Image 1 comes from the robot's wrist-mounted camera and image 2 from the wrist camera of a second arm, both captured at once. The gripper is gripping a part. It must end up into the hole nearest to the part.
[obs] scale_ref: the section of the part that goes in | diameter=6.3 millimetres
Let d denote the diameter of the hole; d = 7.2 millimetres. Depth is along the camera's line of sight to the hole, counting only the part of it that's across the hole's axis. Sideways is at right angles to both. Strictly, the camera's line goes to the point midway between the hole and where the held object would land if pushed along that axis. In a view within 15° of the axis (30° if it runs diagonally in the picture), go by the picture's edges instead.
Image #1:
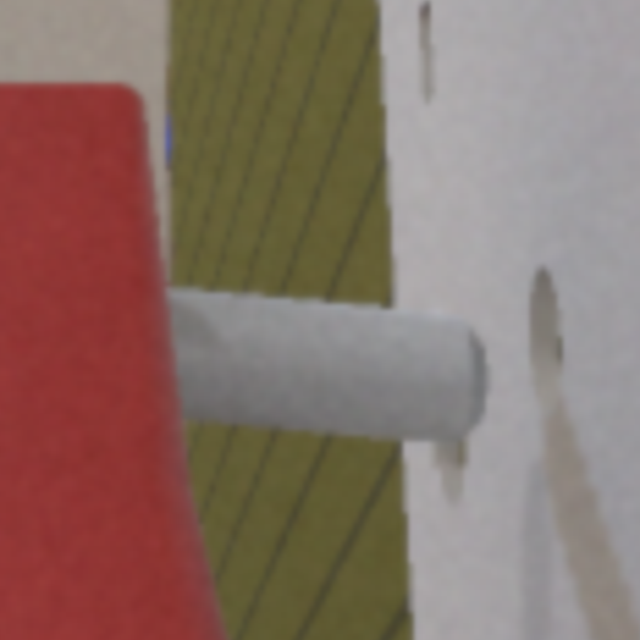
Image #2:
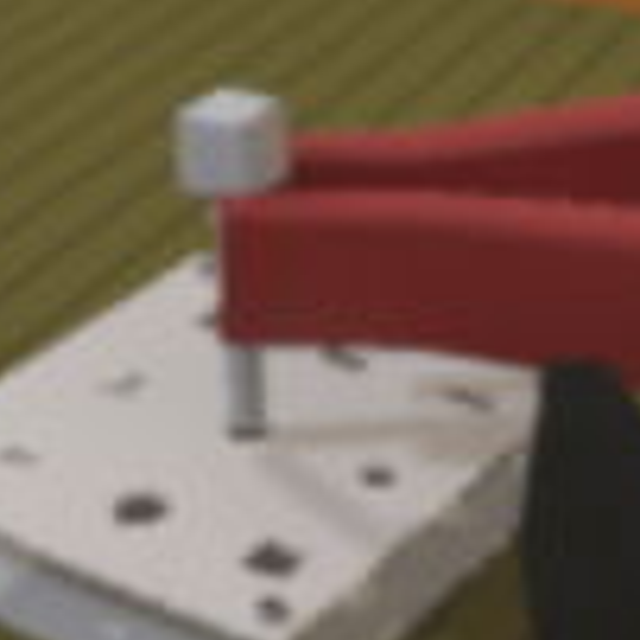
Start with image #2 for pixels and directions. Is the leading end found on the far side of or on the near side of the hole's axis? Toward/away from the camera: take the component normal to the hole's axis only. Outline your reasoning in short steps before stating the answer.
Image #2: leading end at (245, 422), hole at (248, 429)
Image #1: leading end at (478, 381), hole at (544, 341)
Let g be the gap along the axis, d the offset away from image #2's camera, and s the offset to the right in image #2
s ≈ -0.4 mm
In image #2 it looks 1.0 mm out along the axis: 0.86 g + 0.51 d = 1.0
In image #1 it looks 2.1 mm across the axis (down is positive): -0.75 d + 0.66 s = 2.1
Solving: g = 3.0 mm, d = -3.2 mm
So: Near side
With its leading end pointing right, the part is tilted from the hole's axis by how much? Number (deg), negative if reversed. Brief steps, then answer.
Leading end at (245, 422)
30 mm back along its center line: (236, 233)
If it were straight, that would be at (241, 237)
The difference has a component of 4.5 px left
At about 7.07 px/mm, that's 4.5 / 7.07 = 0.6 mm
Its tail end leans asin(0.6 / 30) = 1° that way, so its leading end points right
So: +1
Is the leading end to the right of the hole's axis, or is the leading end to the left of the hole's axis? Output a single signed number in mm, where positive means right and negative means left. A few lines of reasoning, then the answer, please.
Leading end at (245, 422), hole at (248, 429)
Gap along the axis ≈ 3.0 mm
Pushed straight in, it lands at (246, 439)
Its miss has a component of 2.6 px left
Scale that way ≈ 6.73 px/mm
Offset = 2.6 / 6.73 = 0.4 mm
So: -0.4
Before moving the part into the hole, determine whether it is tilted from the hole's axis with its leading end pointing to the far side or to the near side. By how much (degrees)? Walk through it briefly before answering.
Leading end at (245, 422)
30 mm back along its center line: (236, 233)
If it were straight, that would be at (241, 237)
The difference has a component of 4.1 px to the far side
At about 3.13 px/mm, that's 4.1 / 3.13 = 1.3 mm
Its tail end leans asin(1.3 / 30) = 2° that way, so its leading end points to the near side
So: Near side, 2°
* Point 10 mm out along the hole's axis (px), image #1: (350, 333)
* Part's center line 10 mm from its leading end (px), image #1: (286, 363)
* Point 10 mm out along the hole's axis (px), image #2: (247, 370)
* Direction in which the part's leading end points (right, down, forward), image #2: [0.07, 0.90, 0.44]
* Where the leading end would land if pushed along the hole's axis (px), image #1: (536, 383)
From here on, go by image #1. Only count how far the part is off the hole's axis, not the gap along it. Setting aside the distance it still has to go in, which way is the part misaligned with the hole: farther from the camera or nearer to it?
Farther
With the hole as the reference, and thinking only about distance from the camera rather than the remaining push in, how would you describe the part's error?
Further from the camera than the target
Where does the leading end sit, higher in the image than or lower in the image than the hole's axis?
Lower
